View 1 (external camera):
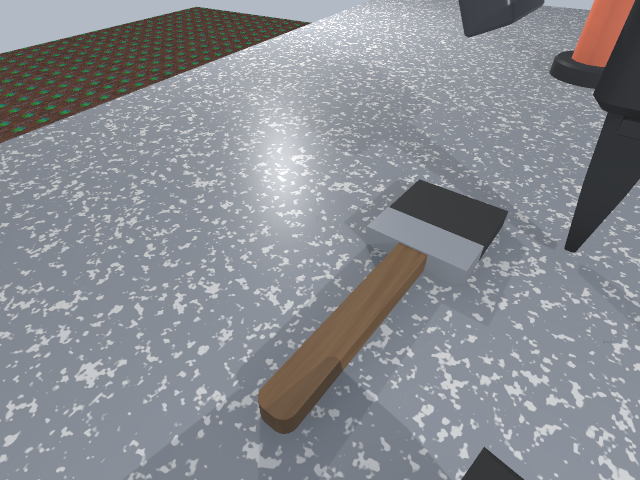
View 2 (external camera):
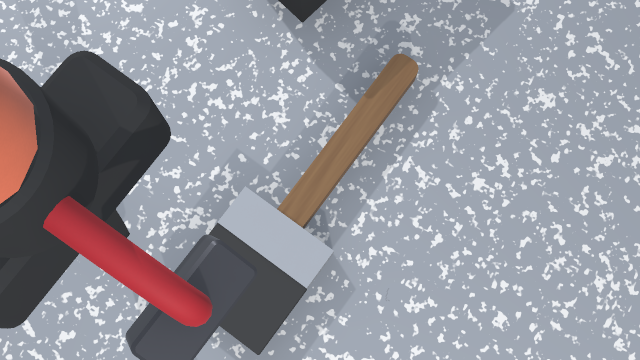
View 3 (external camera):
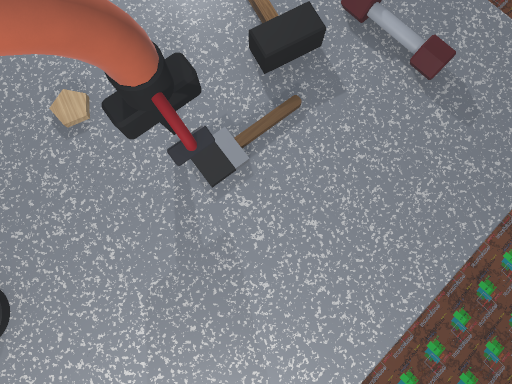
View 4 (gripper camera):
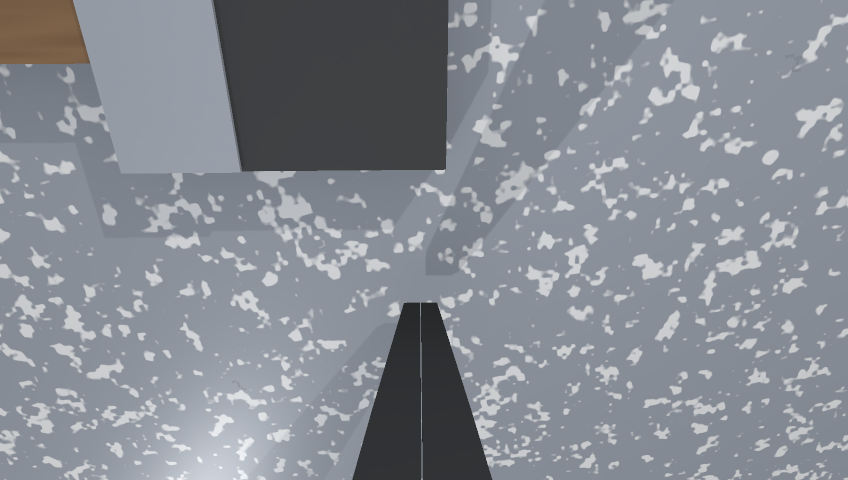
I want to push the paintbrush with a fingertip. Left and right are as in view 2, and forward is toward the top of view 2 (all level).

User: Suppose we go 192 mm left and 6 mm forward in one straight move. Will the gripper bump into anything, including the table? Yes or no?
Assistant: Yes
